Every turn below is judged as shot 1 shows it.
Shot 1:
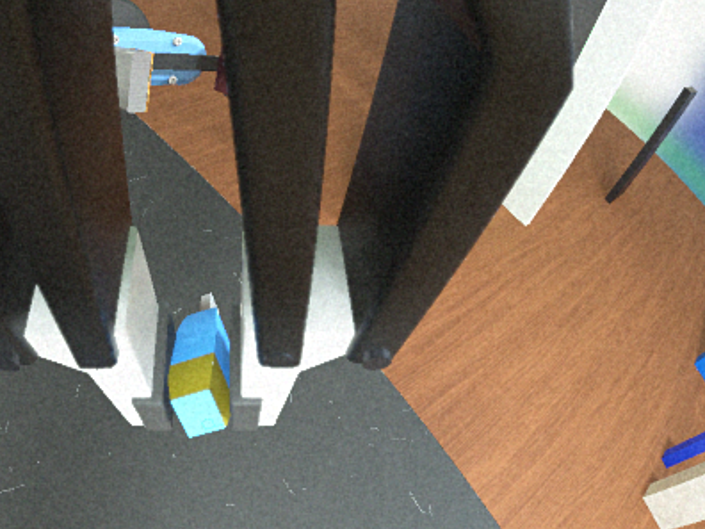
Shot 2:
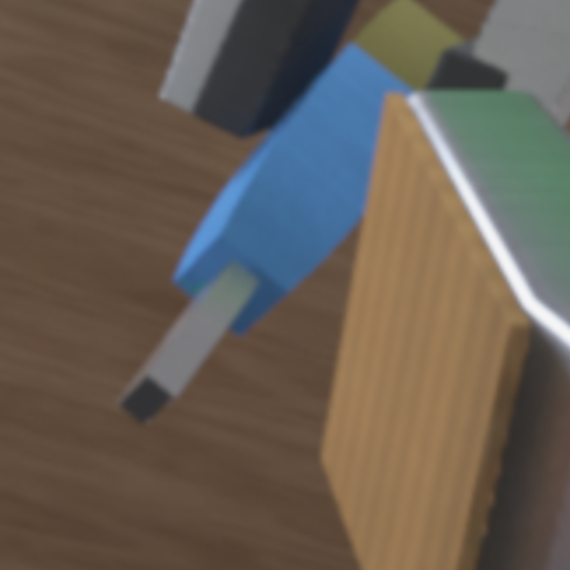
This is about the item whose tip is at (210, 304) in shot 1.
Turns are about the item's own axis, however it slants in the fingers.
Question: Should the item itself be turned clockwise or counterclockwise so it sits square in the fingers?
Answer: Clockwise
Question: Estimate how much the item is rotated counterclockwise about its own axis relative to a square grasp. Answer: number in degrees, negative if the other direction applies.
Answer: +19
